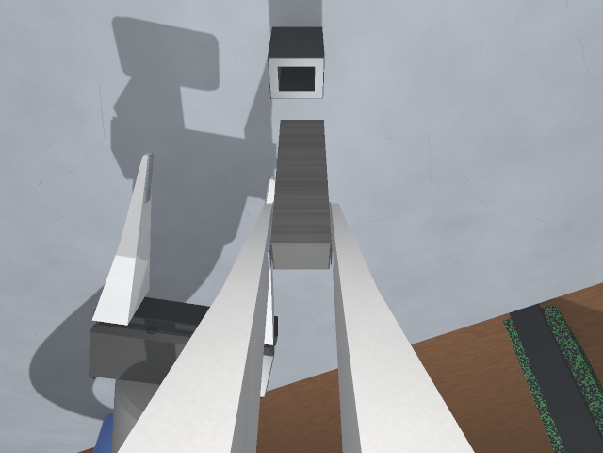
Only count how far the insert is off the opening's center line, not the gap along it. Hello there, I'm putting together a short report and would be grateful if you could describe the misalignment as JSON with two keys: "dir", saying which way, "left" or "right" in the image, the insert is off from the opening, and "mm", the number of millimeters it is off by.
{"dir": "right", "mm": 2.8}
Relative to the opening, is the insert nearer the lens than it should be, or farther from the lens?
Farther
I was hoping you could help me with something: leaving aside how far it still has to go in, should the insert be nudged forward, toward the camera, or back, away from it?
forward
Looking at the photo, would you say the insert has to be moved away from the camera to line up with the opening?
No
